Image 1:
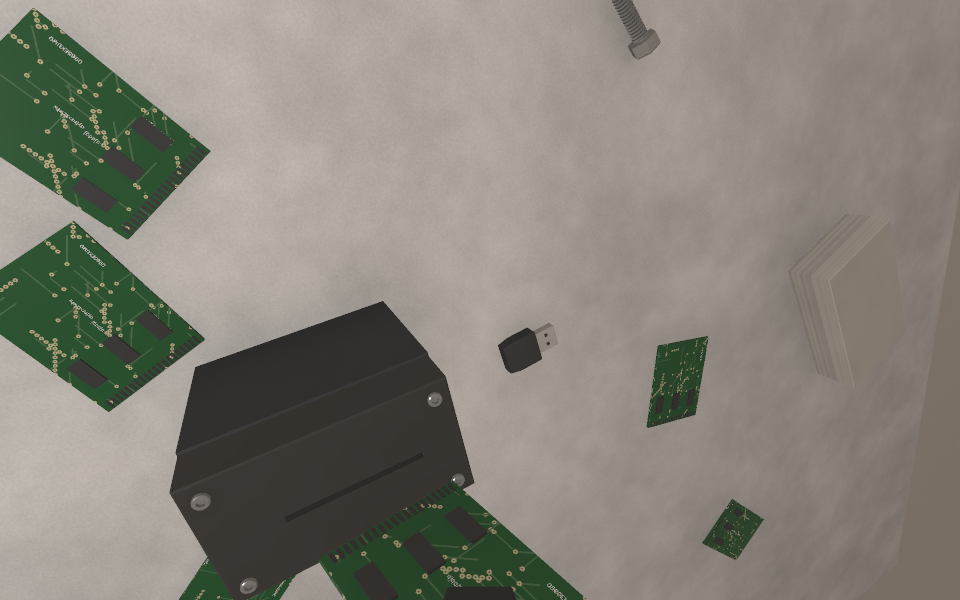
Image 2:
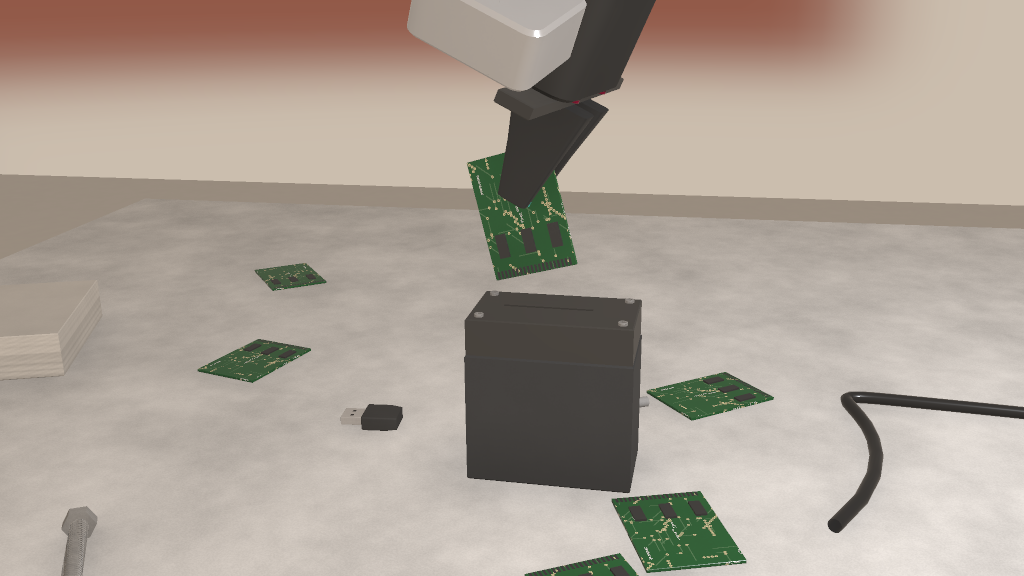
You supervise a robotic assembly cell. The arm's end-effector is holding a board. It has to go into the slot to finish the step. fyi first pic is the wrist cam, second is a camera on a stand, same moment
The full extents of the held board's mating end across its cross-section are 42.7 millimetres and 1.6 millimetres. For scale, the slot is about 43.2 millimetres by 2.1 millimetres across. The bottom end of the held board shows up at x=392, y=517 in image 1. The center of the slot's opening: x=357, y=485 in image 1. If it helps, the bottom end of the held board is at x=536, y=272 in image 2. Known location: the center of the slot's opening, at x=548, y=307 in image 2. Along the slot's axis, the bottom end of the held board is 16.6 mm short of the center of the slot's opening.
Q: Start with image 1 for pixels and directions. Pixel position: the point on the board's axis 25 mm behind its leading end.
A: x=448, y=579
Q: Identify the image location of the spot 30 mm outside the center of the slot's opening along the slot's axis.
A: x=381, y=559
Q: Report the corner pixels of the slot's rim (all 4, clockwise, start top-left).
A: x=283, y=517, x=422, y=451, x=424, y=457, x=286, y=522
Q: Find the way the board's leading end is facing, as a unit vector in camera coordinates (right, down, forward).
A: [-0.67, -0.30, 0.68]
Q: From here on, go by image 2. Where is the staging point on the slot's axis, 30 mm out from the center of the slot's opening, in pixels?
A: x=548, y=246
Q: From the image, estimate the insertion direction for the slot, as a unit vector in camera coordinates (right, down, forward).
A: [0.01, 0.95, 0.31]
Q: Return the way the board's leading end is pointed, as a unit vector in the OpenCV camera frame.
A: [0.25, 0.96, 0.10]
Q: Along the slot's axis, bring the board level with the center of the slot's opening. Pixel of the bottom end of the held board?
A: x=536, y=305
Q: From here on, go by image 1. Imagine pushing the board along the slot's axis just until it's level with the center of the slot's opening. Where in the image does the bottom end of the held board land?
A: x=378, y=481
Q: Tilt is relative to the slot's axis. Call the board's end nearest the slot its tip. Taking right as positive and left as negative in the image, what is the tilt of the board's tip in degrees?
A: -16°
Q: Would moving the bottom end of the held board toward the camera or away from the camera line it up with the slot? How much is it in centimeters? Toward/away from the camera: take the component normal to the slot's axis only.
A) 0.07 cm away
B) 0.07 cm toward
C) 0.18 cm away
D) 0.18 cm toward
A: D
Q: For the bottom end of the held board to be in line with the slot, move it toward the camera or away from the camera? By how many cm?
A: toward, 0.18 cm
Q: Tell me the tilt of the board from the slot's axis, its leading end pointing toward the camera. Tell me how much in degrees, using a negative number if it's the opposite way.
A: +8
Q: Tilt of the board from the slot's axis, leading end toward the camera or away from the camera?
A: toward
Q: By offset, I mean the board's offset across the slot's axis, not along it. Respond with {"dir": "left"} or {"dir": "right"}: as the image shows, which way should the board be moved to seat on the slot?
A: {"dir": "left"}
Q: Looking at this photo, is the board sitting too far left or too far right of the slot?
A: It's sitting too far right.
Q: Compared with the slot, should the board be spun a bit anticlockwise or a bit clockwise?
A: anticlockwise
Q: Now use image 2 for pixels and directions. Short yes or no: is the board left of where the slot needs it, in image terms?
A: Yes
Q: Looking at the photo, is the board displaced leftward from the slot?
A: Yes
